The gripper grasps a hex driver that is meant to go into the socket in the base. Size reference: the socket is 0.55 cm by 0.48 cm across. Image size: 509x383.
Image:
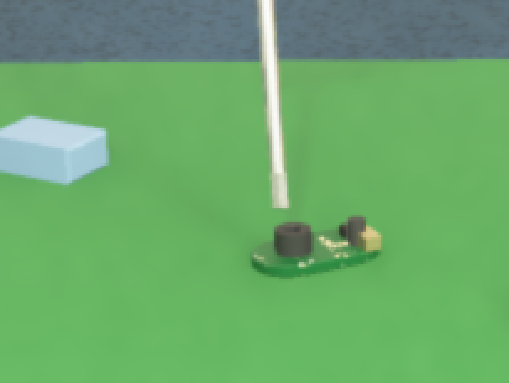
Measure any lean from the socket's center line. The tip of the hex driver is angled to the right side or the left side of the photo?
It is angled to the right side.
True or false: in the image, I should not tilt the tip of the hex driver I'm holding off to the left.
False
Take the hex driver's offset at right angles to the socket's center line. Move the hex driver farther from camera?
Yes
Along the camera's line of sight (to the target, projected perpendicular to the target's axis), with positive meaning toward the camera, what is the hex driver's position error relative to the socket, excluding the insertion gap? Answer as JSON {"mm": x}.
{"mm": 5.0}
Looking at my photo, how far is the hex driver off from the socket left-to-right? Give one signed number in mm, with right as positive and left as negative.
-3.5 mm
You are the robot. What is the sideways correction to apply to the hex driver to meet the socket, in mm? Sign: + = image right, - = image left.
+3.5 mm
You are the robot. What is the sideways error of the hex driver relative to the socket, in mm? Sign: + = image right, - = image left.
-3.5 mm
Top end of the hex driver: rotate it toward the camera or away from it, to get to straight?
Toward
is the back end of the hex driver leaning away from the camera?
yes
